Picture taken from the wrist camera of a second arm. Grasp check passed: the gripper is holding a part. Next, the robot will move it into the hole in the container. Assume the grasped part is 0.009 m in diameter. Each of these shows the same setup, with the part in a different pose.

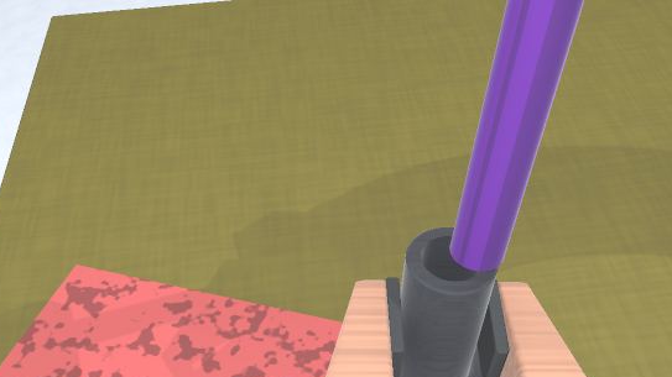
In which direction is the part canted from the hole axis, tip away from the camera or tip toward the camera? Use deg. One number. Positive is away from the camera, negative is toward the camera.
-3.8

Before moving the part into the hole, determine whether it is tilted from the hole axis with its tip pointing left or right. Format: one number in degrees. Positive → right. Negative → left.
-1.2

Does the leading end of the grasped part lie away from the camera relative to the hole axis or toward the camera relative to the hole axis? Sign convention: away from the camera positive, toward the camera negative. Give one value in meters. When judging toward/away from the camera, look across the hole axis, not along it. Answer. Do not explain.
-0.0003

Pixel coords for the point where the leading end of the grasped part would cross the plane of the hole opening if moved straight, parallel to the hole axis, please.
(473, 264)

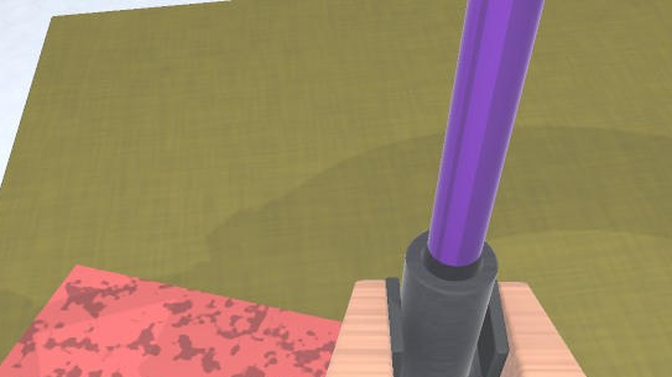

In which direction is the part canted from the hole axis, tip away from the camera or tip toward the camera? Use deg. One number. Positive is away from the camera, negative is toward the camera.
0.0

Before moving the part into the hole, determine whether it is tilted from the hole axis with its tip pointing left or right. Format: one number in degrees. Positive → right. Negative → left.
0.0

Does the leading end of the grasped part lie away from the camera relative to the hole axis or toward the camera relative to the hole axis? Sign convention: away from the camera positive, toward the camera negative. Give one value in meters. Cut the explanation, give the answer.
0.0000

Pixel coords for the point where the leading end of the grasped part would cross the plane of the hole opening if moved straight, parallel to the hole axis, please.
(452, 258)

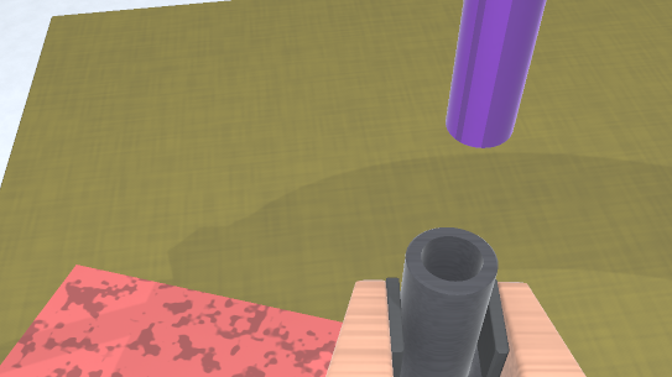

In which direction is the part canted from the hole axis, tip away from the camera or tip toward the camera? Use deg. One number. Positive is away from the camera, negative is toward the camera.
5.9

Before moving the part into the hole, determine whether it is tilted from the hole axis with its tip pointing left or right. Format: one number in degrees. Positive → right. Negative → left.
0.2

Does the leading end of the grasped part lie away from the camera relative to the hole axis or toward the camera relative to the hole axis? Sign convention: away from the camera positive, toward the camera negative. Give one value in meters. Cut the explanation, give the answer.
-0.0039

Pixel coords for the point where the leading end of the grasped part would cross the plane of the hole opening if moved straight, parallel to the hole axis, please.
(448, 274)

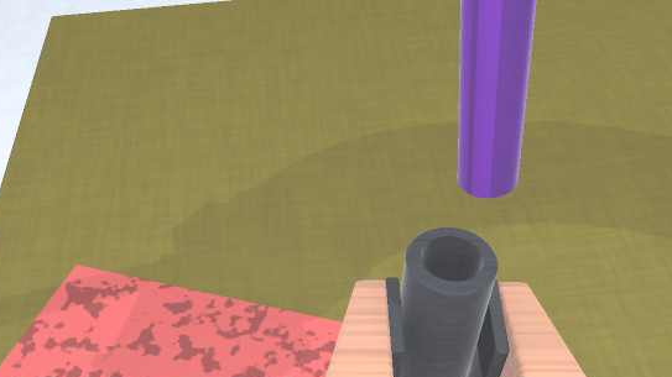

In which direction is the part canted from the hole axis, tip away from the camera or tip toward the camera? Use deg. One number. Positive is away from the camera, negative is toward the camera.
2.7

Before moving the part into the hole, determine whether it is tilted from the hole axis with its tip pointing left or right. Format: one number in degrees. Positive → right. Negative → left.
7.4

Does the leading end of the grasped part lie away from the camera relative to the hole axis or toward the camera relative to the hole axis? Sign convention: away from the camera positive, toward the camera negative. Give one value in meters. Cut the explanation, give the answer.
0.0014

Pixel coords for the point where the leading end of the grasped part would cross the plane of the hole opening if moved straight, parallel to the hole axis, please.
(469, 255)

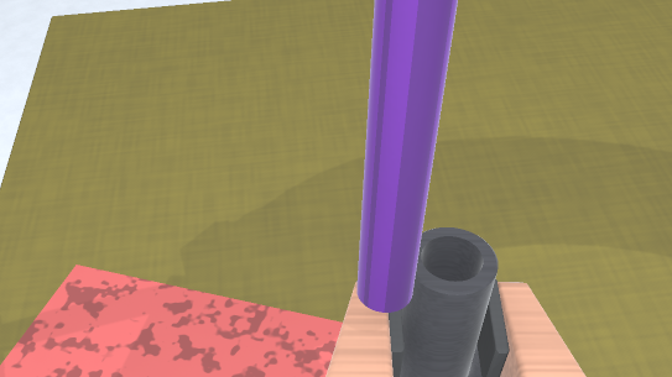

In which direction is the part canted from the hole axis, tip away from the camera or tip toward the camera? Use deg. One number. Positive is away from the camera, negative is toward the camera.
0.0

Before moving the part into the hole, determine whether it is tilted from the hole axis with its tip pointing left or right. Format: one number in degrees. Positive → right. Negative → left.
0.0

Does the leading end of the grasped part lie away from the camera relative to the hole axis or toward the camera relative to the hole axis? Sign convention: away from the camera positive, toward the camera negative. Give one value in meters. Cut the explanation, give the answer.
-0.0097

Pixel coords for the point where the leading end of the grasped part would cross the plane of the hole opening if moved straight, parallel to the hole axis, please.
(384, 291)

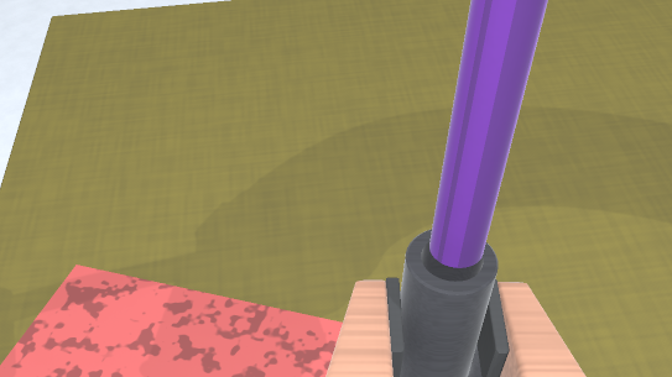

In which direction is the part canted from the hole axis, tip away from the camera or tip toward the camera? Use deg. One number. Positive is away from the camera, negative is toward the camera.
0.0

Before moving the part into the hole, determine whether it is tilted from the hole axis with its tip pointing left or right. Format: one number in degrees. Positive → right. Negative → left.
-0.1

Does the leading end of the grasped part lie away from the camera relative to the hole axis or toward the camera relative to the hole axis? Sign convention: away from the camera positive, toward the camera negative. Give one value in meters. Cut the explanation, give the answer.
0.0002

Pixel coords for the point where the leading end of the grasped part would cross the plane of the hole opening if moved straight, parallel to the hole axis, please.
(454, 257)

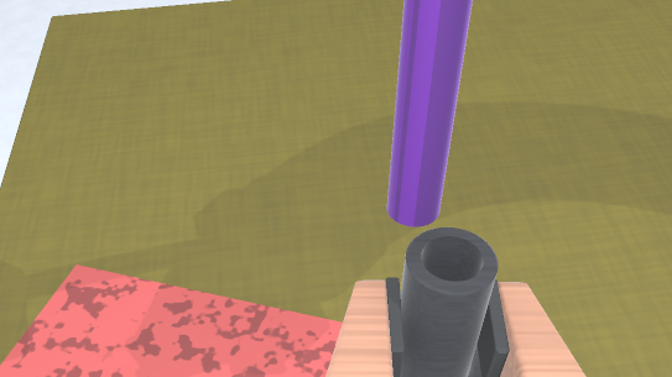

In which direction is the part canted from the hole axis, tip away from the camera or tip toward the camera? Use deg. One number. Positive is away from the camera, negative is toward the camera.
-2.1

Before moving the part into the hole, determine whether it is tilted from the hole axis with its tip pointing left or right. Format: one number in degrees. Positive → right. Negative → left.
0.8

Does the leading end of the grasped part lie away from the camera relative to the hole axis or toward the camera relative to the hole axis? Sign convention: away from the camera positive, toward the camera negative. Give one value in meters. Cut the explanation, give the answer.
0.0057

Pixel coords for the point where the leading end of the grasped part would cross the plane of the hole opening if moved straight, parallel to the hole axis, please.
(410, 227)

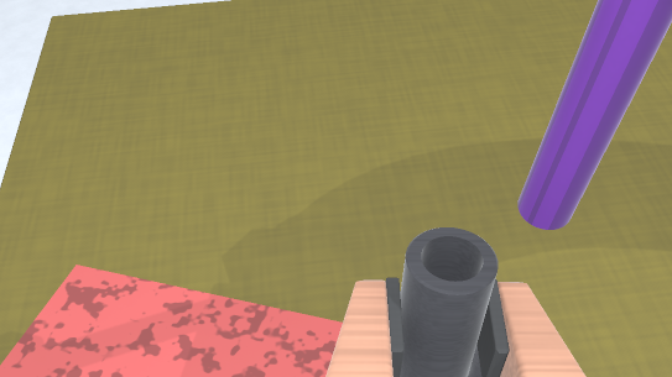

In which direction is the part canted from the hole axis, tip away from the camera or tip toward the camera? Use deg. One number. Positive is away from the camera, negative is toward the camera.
7.8

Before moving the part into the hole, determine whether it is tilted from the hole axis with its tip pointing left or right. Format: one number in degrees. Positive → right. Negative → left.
-3.8

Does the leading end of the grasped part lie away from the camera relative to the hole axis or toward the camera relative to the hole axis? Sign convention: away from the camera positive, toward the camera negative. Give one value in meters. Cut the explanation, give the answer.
0.0087

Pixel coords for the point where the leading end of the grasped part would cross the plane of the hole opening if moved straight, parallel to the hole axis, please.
(533, 241)
